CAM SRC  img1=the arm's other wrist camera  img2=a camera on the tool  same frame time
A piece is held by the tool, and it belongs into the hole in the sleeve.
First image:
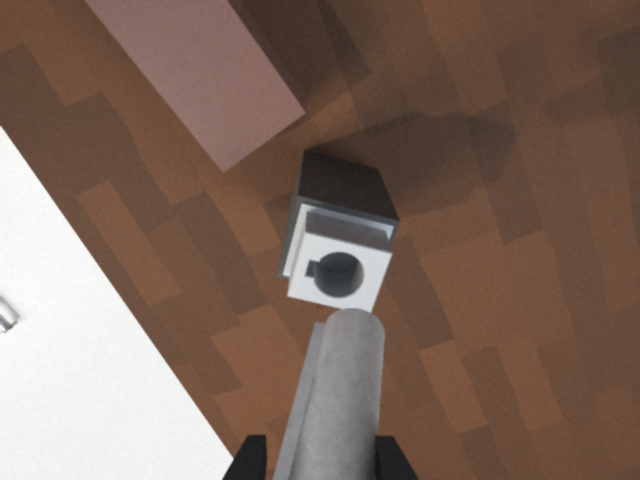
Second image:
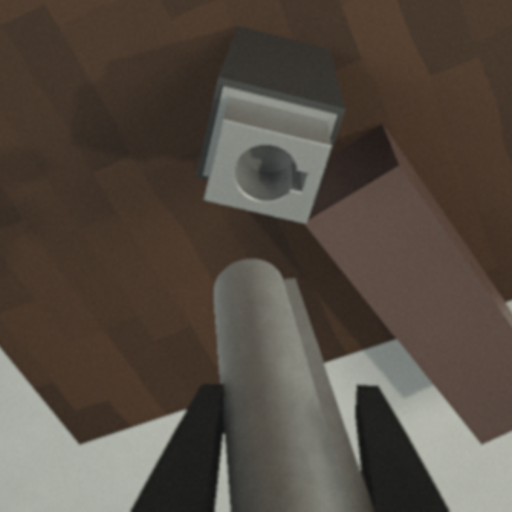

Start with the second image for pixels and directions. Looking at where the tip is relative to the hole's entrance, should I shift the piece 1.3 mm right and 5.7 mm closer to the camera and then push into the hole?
No. Tilt the piece's tail end 9° left and 7° farther from the camera, pivoting on its tip. Turn it 15° clockwise, as seen from its tail end. Then make that move, and guide it straight in.
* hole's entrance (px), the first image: [339, 275]
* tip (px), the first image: [354, 330]
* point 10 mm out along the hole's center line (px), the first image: [340, 293]
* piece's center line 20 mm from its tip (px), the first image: [343, 404]
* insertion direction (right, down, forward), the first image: [0.02, -0.40, 0.92]
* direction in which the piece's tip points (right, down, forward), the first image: [0.18, -0.48, 0.86]
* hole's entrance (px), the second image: [266, 174]
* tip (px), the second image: [248, 289]
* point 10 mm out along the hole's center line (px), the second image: [264, 194]
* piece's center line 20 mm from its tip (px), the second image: [262, 361]
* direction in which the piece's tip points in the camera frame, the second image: [-0.15, -0.29, 0.94]
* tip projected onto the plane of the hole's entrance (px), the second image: [258, 195]
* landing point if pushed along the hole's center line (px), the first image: [346, 258]
